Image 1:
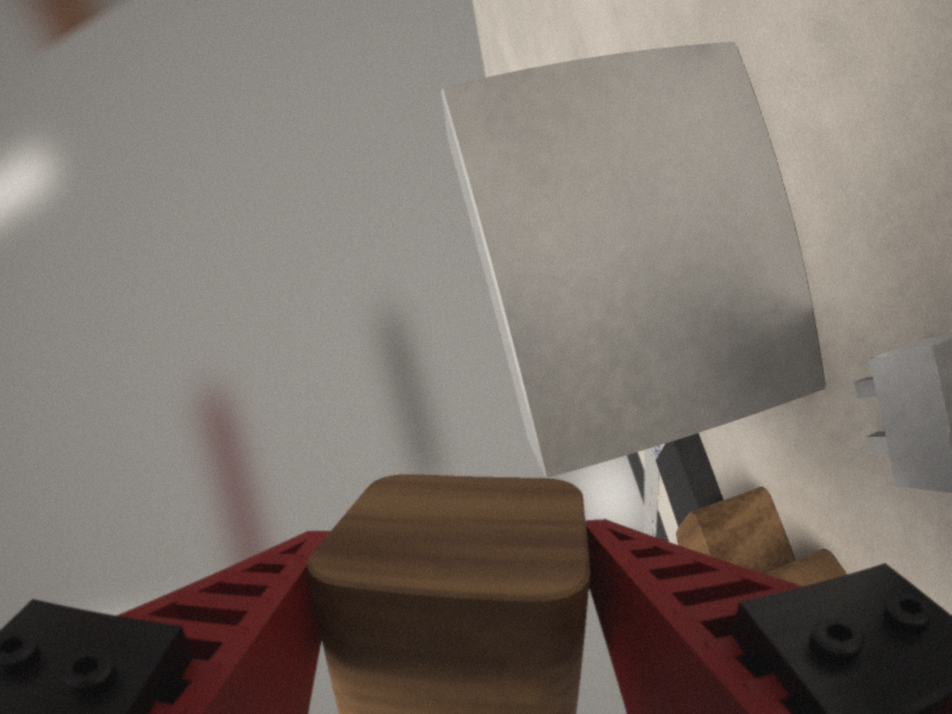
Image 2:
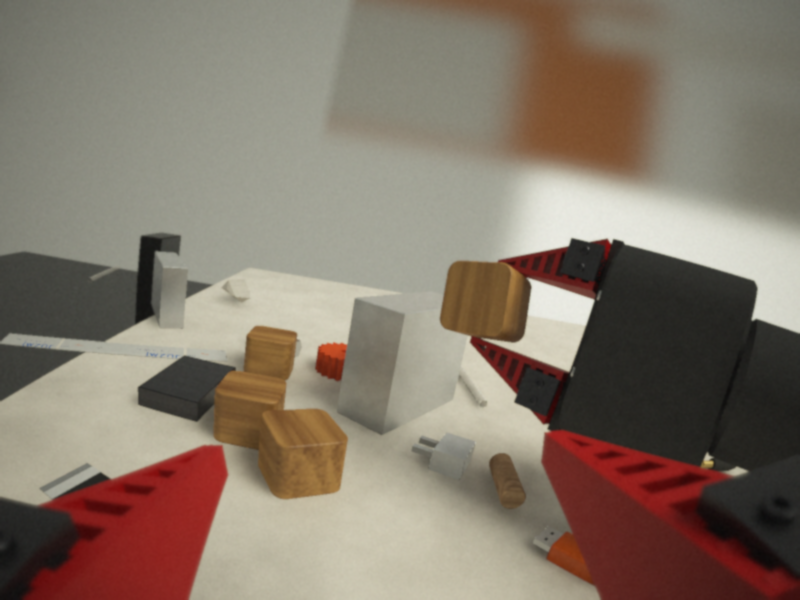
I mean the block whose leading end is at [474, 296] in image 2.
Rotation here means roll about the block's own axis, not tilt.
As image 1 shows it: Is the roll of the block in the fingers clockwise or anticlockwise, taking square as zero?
clockwise
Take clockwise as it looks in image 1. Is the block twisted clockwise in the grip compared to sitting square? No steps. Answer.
yes
